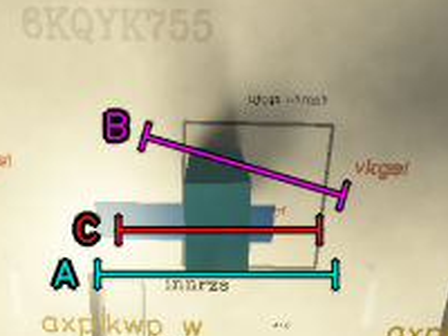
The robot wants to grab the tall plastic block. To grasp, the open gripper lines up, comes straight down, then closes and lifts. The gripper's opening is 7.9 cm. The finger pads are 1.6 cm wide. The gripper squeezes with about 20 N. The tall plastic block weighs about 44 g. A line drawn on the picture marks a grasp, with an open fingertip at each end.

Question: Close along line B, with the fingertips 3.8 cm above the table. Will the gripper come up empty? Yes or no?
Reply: No
